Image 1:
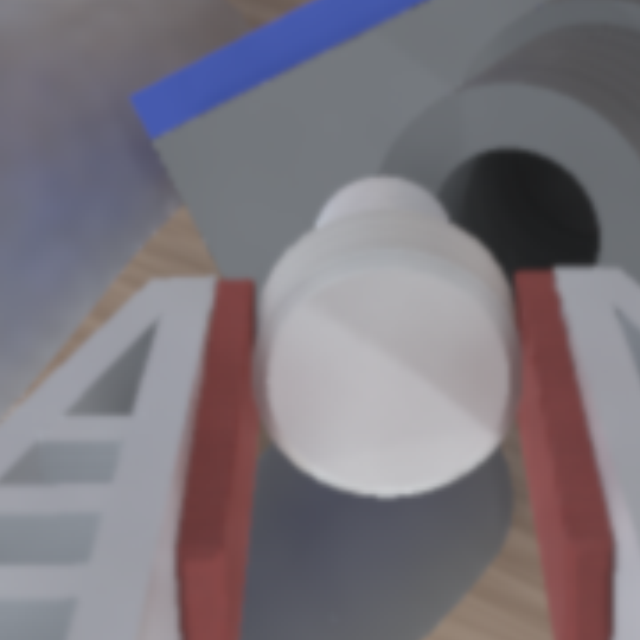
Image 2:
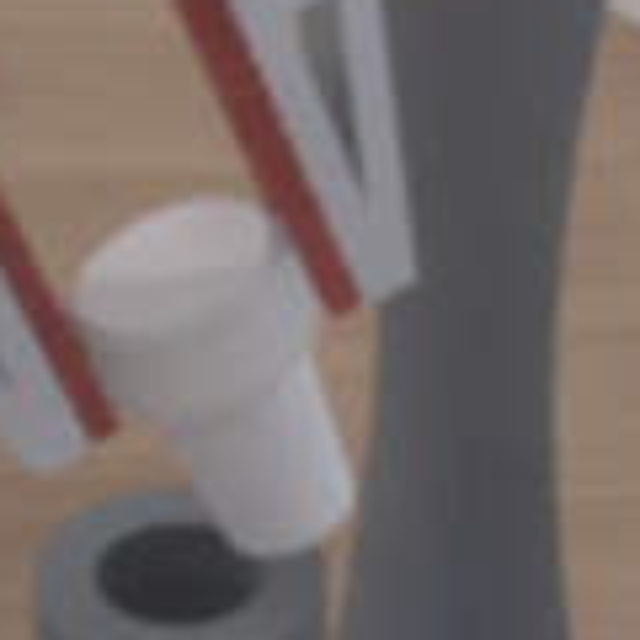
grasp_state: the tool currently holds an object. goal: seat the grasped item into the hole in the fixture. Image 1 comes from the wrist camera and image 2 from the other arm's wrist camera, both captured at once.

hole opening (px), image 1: (514, 233)
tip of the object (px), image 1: (383, 241)
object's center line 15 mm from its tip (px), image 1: (386, 326)
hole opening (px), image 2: (179, 572)
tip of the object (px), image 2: (290, 510)
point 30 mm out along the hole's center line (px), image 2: (173, 220)
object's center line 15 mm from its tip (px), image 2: (215, 355)
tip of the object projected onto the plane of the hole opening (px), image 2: (290, 546)
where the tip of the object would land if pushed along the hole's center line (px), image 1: (398, 229)
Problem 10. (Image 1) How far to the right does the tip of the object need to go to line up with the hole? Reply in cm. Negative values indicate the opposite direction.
0.88
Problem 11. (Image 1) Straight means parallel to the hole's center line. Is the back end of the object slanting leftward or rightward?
It slants rightward.
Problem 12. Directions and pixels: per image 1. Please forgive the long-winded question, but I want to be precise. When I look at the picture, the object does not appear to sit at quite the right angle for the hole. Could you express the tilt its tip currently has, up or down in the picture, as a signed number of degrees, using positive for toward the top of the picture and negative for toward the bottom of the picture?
+4°
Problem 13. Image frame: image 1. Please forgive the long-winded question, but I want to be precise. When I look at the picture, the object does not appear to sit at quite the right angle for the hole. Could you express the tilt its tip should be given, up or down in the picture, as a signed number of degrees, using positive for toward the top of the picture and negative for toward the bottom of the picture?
-4°
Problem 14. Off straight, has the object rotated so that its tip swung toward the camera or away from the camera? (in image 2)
Away from the camera
